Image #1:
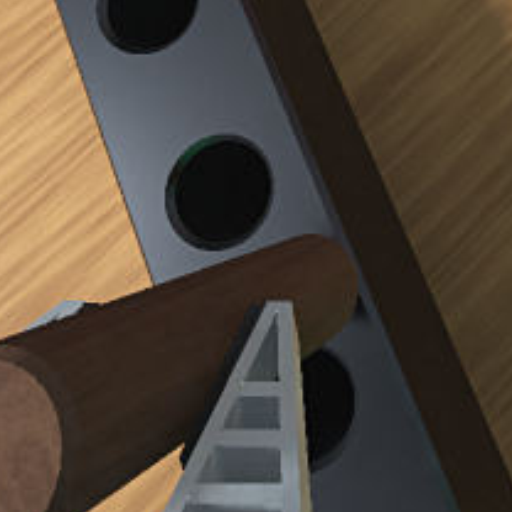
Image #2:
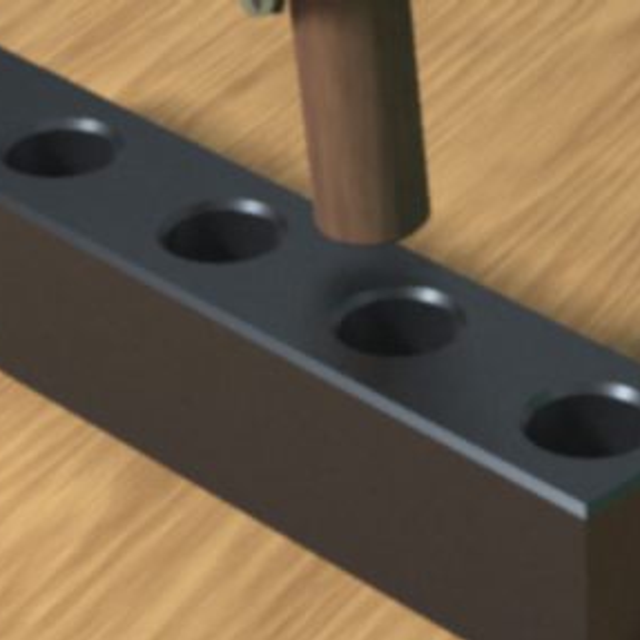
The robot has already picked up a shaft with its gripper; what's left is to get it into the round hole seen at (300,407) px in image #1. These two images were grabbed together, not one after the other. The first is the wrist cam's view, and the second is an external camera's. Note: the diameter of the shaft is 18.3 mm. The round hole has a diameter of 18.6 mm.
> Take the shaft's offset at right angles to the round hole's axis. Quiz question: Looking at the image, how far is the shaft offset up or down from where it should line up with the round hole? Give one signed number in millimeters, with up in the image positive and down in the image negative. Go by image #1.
+20.8 mm
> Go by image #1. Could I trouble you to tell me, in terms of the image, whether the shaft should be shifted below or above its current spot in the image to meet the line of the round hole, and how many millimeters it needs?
Below, 20.8 mm
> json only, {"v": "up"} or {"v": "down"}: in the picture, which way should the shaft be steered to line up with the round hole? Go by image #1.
{"v": "down"}
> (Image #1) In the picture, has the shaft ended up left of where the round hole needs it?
No
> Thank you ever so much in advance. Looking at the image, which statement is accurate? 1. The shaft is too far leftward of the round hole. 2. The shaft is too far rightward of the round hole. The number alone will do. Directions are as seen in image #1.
2
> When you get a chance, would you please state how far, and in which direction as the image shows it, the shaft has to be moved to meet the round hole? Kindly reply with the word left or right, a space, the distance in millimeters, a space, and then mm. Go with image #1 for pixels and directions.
left 2.3 mm
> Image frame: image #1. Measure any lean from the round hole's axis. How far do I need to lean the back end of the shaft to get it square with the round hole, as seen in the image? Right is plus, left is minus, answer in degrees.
2.9°
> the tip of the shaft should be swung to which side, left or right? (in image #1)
left
